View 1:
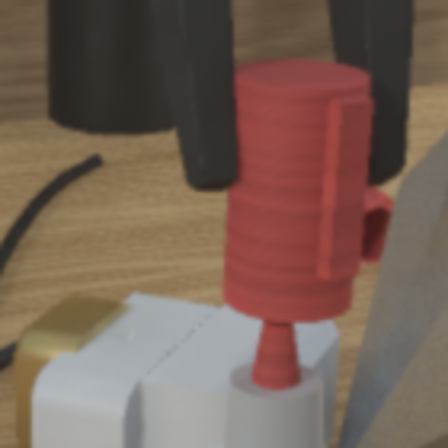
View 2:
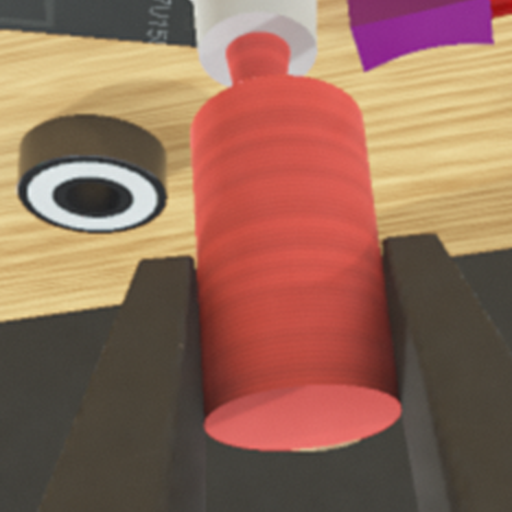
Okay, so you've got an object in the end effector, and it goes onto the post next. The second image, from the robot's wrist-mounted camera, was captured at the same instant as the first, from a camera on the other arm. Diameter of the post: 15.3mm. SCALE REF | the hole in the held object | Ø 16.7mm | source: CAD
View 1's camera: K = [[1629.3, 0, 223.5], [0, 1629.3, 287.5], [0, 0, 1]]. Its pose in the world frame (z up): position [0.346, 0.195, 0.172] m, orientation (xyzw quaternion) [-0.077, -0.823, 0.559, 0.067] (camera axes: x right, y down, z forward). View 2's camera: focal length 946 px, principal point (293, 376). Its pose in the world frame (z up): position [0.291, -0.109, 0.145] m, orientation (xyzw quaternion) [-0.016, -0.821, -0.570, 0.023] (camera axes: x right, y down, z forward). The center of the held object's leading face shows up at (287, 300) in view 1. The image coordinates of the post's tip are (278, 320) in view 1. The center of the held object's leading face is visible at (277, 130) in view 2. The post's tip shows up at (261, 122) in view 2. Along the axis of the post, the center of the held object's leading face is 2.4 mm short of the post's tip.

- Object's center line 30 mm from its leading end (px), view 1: (299, 101)
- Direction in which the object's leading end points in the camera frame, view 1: [-0.05, 0.94, 0.35]
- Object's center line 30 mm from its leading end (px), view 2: (299, 382)
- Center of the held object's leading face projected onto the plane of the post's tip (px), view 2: (276, 112)
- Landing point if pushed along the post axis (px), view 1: (286, 315)

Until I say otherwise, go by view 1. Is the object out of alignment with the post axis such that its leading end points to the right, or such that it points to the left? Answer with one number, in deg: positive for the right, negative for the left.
-1.2

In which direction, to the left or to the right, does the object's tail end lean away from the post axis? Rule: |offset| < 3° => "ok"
ok

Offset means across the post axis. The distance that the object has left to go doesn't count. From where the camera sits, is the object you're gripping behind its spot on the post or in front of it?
Behind

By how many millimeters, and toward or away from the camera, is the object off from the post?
2.1 mm away from the camera.

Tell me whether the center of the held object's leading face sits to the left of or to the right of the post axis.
Right

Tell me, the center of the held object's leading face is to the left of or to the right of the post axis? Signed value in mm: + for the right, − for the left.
1.2

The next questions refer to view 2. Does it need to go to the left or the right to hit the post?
left

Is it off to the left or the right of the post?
right
